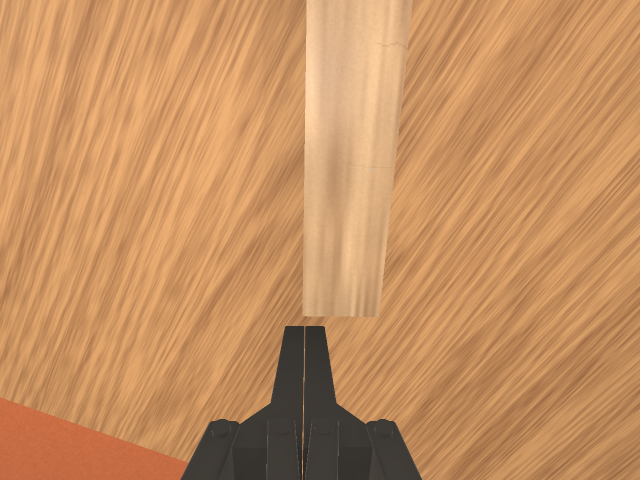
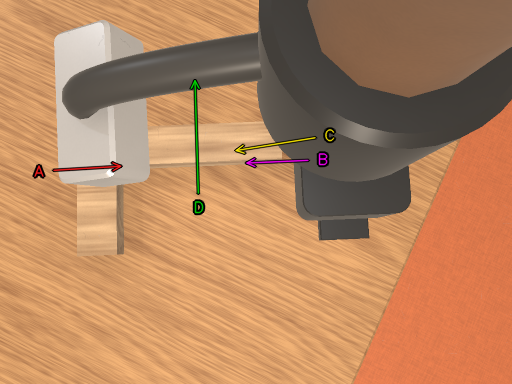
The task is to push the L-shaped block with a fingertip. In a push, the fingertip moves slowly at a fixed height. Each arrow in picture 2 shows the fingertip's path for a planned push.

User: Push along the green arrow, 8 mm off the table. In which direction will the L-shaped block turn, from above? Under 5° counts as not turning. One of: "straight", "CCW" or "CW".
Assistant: CCW

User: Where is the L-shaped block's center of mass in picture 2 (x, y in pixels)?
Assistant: (157, 165)
